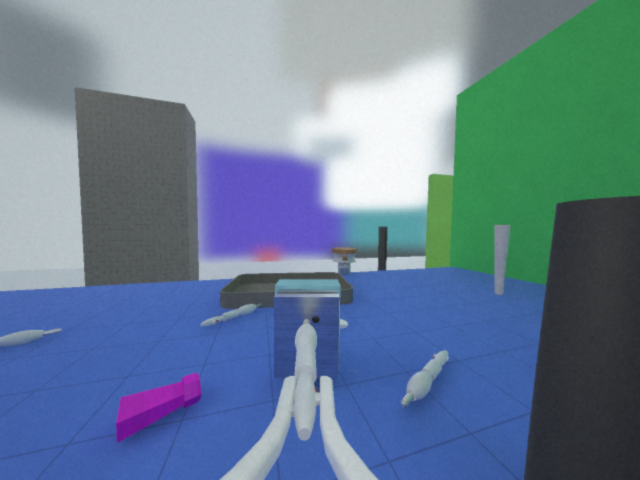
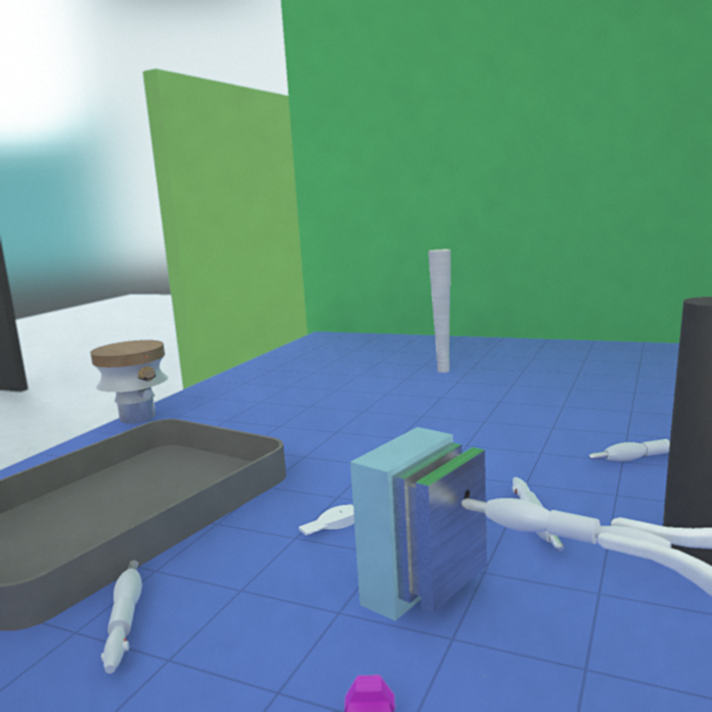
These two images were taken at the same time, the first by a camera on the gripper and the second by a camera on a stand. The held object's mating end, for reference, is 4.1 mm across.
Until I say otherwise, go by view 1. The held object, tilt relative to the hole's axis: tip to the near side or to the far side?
Far side
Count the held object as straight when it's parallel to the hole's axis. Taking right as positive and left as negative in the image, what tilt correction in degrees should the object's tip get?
2°
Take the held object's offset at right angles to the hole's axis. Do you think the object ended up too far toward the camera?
No
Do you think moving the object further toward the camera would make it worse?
No
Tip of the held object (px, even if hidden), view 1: (306, 321)
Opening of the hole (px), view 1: (315, 319)
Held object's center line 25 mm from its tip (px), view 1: (306, 340)
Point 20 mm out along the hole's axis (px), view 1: (315, 334)
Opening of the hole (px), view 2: (467, 495)
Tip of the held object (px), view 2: (463, 502)
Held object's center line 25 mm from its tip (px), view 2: (521, 515)
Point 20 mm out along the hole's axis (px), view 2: (511, 507)
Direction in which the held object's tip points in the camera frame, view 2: [-0.79, -0.06, 0.61]
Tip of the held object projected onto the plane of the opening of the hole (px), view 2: (459, 501)
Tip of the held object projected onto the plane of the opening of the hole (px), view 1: (306, 320)
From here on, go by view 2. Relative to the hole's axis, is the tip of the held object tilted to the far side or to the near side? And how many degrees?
Near side, 1°
